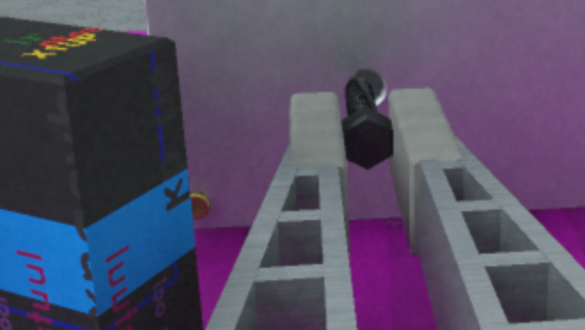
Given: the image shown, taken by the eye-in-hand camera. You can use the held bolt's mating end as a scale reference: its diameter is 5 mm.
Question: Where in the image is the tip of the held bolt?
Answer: (358, 90)
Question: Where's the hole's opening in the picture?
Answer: (366, 88)
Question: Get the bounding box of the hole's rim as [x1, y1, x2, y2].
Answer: [348, 71, 383, 104]
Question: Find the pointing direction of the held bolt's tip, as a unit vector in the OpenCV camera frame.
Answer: [-0.12, -0.35, 0.93]
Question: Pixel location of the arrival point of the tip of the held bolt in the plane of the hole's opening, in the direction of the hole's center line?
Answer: (356, 79)
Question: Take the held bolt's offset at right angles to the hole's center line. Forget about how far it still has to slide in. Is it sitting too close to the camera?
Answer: Yes
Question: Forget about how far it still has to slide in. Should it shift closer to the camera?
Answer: No
